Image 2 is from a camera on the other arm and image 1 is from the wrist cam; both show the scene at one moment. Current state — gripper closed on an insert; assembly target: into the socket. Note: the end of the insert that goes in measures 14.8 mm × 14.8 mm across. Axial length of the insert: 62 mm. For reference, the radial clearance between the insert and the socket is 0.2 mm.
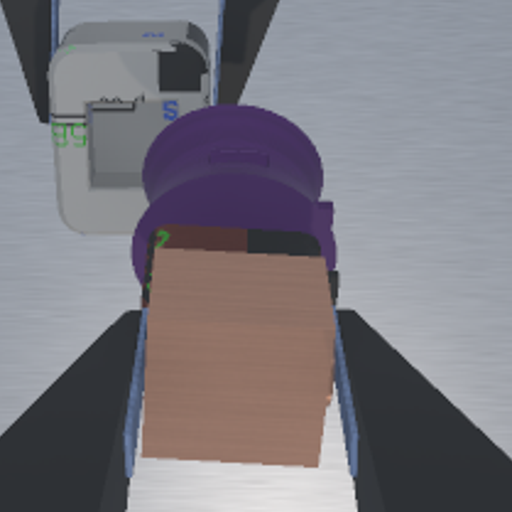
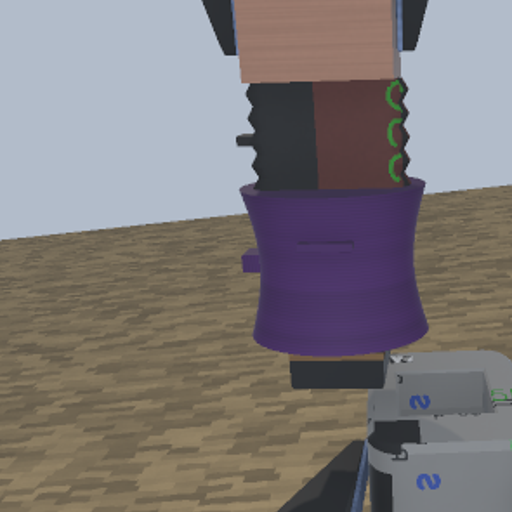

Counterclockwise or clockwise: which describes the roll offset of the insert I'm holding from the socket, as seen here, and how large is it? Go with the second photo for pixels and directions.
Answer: Clockwise, 5°.

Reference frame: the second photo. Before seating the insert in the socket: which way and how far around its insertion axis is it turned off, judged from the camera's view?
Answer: clockwise 5°

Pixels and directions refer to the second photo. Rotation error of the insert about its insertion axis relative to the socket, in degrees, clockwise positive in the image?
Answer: +5

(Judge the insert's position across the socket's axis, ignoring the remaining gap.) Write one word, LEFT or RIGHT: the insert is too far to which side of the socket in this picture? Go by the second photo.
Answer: LEFT

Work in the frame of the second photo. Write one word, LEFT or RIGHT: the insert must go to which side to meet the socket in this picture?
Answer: RIGHT

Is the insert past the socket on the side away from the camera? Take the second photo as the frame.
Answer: Yes

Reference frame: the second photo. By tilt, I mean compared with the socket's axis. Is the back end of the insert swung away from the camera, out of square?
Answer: Yes

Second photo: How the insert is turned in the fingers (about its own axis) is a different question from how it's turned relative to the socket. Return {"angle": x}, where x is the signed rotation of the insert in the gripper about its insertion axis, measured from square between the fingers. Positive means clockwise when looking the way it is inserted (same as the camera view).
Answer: {"angle": 5}

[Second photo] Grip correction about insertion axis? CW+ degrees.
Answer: -5°

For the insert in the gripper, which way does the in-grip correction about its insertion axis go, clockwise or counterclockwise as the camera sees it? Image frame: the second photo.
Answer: counterclockwise
